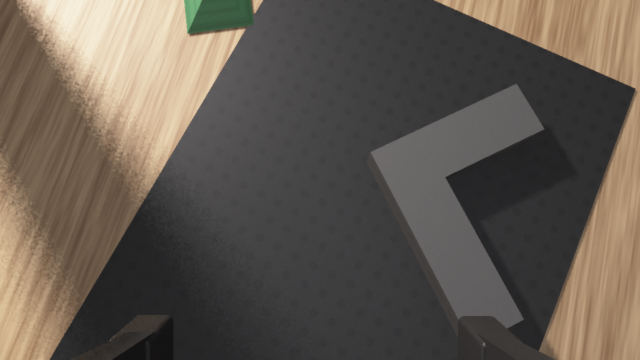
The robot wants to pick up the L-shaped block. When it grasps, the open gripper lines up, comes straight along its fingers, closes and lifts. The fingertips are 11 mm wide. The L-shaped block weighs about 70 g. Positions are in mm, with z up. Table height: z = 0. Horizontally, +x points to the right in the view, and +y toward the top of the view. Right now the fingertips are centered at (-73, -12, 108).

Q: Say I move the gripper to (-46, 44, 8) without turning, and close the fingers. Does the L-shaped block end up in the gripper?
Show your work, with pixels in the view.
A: Open fingertips: (299, 195) and (442, 195)
Their height above the table: 8 mm
Way in: a finger hits the L-shaped block at (463, 211).
Answer: No

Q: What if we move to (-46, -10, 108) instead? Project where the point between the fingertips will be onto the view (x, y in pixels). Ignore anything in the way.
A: (422, 333)

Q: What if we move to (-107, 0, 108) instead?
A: (184, 296)

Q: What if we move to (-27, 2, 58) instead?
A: (441, 283)

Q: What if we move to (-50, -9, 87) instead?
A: (394, 322)
